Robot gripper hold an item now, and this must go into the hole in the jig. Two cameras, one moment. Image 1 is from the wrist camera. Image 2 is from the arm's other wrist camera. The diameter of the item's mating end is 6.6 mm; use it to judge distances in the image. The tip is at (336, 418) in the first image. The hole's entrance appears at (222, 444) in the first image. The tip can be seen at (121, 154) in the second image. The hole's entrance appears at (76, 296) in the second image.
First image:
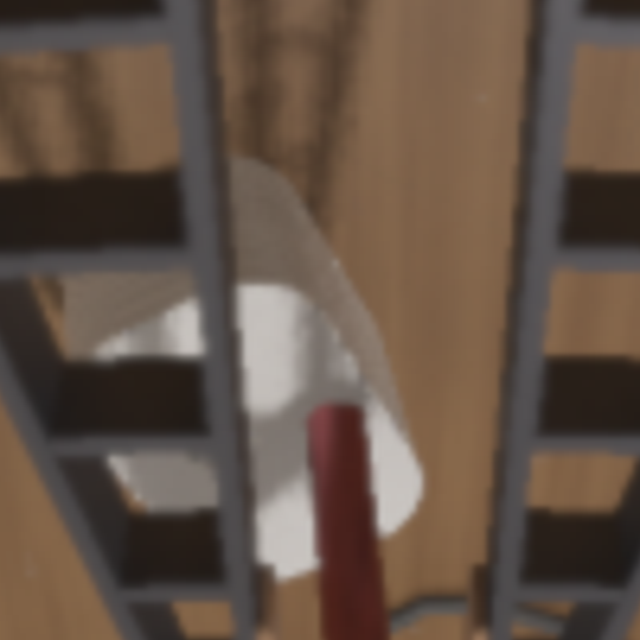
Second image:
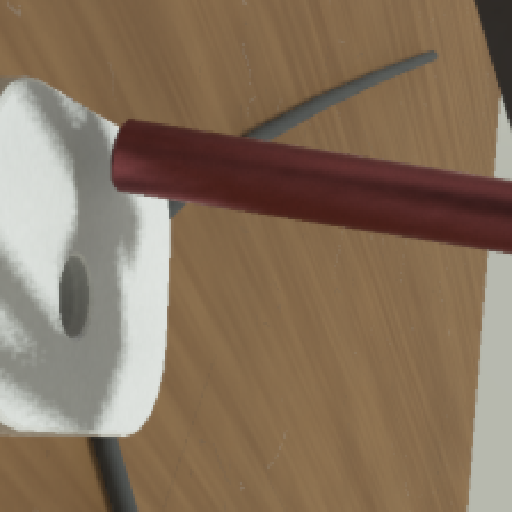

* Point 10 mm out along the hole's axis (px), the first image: (233, 508)
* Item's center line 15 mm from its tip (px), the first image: (346, 533)
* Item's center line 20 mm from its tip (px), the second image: (345, 190)
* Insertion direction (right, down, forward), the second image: [-1.00, 0.00, 0.03]
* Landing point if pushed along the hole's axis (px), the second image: (88, 154)
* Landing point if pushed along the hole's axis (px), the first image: (331, 400)
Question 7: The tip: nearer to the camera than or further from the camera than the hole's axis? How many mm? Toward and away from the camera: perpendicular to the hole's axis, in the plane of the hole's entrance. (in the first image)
3.1 mm nearer
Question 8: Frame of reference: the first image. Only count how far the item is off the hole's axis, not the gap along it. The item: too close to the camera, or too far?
Too close
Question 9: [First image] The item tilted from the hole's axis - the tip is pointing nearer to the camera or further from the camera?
Nearer
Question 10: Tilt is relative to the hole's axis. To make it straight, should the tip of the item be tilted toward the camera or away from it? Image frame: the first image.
The tip should be tilted 8° away from the camera.
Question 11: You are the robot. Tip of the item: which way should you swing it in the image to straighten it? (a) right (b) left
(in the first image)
b
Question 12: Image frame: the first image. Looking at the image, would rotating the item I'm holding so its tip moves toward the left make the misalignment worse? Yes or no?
No
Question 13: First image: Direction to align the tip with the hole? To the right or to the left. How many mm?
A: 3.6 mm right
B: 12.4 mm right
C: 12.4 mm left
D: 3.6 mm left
C
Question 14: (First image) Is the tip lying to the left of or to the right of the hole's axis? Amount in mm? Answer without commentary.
12.4 mm right
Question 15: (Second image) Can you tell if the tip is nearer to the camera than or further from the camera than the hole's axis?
Further
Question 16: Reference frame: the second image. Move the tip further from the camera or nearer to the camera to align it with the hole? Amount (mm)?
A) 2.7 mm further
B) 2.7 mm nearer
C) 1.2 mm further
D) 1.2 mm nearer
B
